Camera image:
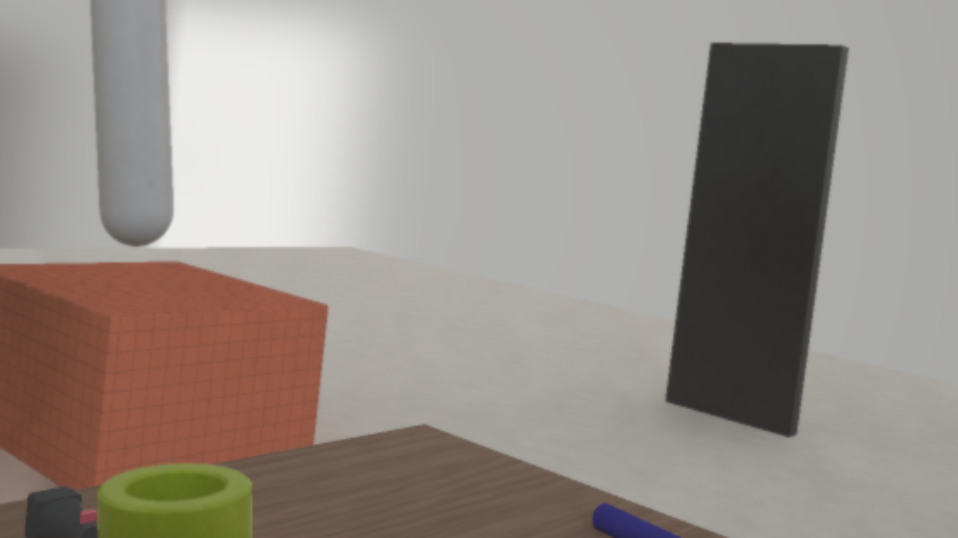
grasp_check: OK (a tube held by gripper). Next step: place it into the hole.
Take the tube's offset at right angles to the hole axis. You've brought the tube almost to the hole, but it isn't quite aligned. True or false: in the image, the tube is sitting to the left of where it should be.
True

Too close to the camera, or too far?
Too close.

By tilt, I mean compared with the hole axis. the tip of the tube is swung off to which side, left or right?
right

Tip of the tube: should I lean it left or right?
Left.

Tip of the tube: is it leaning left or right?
Right.
